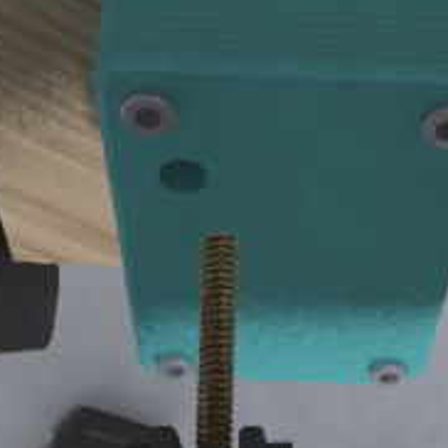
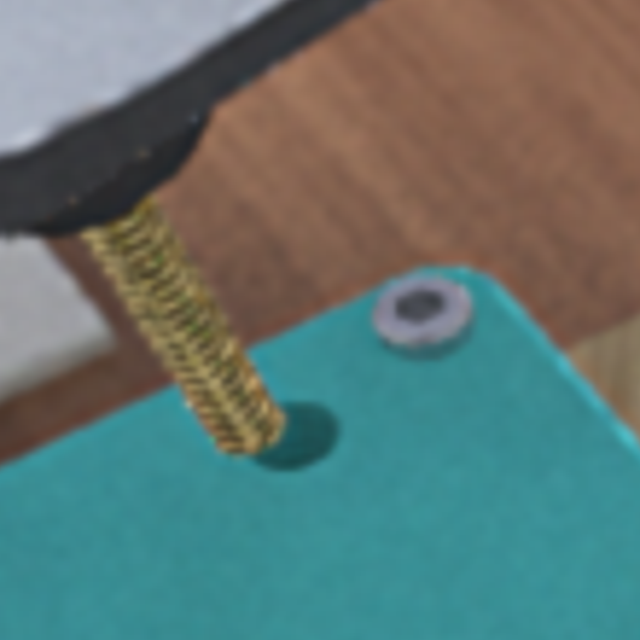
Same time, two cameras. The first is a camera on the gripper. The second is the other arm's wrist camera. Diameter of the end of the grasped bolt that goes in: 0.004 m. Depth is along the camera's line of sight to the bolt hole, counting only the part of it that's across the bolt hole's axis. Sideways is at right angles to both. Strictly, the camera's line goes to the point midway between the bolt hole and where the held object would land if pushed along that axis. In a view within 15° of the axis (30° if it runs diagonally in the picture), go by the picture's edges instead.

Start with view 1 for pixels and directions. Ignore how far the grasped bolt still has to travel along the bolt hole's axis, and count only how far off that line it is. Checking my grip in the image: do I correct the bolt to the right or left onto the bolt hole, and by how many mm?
Left, 4 mm

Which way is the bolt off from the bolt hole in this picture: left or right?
right

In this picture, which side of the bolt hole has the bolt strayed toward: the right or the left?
It has strayed toward the right.

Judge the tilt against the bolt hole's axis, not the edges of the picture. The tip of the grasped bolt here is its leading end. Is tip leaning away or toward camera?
toward

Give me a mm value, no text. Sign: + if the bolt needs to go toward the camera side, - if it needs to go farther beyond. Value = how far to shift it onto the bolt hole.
3

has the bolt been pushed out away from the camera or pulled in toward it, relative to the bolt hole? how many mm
pushed out away from the camera, 3 mm

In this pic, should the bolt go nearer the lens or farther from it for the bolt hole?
Nearer
